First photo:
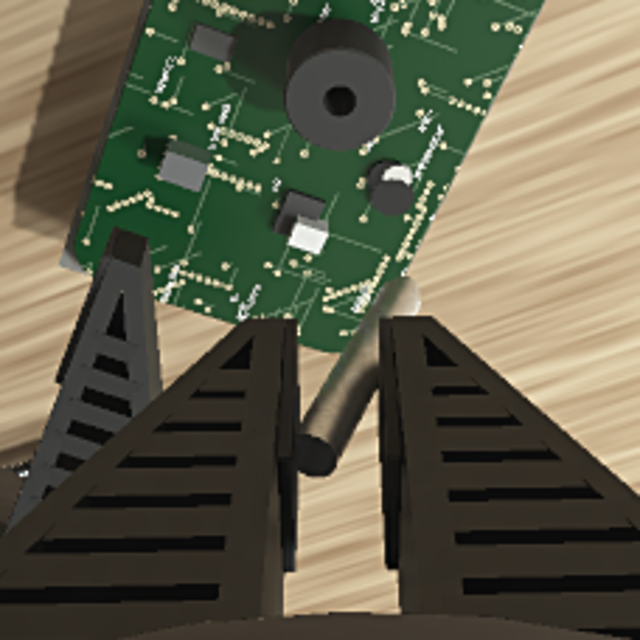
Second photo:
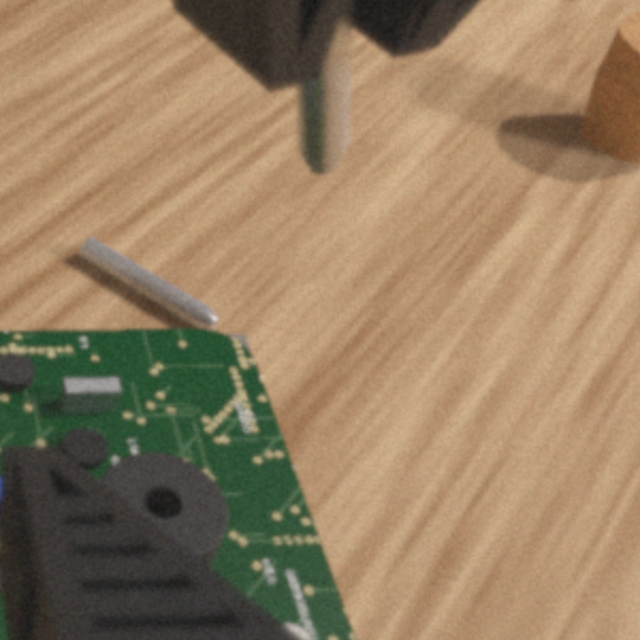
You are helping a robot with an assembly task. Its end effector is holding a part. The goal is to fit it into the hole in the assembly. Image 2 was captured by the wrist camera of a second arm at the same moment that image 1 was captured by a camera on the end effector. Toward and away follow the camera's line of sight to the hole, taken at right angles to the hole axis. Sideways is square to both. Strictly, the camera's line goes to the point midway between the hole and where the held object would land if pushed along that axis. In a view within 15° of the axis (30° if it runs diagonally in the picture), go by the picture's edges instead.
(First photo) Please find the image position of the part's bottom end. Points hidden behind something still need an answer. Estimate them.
[406, 286]

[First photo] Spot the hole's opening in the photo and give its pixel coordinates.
[339, 101]

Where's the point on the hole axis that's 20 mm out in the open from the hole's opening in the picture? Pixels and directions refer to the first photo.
[341, 162]

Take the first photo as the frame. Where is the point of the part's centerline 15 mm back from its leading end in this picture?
[364, 361]

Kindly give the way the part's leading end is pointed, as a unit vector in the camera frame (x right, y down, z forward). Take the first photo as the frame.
[0.30, -0.44, 0.85]

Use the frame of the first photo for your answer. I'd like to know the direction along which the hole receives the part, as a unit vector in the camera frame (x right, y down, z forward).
[-0.04, -0.51, 0.86]

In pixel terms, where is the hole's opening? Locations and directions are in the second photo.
[162, 502]

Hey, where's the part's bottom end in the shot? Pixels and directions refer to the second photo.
[323, 165]

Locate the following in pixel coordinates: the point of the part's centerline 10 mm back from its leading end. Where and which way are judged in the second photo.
[322, 85]

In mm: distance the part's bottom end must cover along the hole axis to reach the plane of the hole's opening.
51.1 mm

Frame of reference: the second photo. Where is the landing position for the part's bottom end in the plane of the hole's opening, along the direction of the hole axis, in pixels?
[202, 479]

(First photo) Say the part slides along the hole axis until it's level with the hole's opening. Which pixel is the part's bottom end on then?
[385, 95]

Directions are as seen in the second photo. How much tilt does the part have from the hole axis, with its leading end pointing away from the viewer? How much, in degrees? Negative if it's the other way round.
+13

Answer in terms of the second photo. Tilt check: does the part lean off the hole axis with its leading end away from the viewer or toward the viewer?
away

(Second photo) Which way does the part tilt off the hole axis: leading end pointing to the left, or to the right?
right

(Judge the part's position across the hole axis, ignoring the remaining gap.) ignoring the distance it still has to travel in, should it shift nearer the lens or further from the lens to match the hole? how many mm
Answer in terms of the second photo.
nearer the lens, 5.9 mm

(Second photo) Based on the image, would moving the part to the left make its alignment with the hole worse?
No
